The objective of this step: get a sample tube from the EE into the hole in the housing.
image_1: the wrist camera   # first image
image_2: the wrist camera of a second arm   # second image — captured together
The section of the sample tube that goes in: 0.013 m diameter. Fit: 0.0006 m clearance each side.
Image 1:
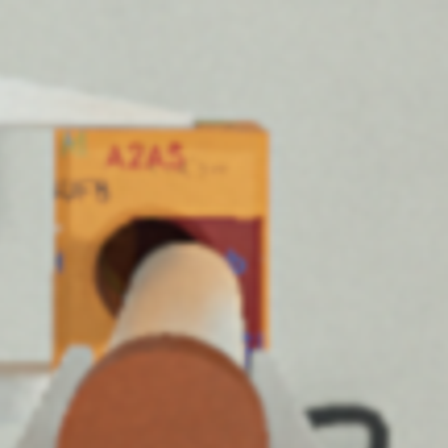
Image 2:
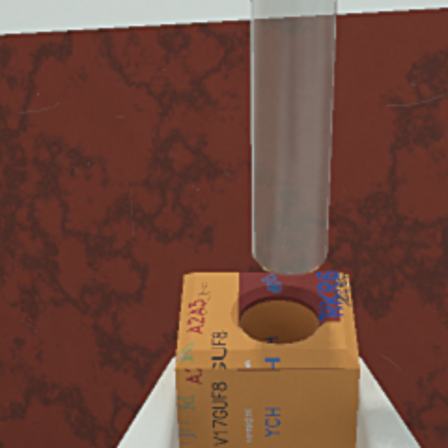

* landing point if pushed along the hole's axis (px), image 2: (289,298)
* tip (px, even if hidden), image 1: (185,298)
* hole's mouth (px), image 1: (150,274)
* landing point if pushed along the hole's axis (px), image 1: (184,290)
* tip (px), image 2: (289,256)
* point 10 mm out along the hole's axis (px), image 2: (279,266)
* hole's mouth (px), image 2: (279,313)
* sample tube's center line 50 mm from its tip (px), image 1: (177,352)
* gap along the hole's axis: 9.2 mm
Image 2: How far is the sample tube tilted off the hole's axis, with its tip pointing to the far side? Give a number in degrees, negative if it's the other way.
1
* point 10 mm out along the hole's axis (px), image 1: (150,282)
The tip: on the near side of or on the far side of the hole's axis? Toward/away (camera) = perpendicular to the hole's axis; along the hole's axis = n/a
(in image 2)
far side
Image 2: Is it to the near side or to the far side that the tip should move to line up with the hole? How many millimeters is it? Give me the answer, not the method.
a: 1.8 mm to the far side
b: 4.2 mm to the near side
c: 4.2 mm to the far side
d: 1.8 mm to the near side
b
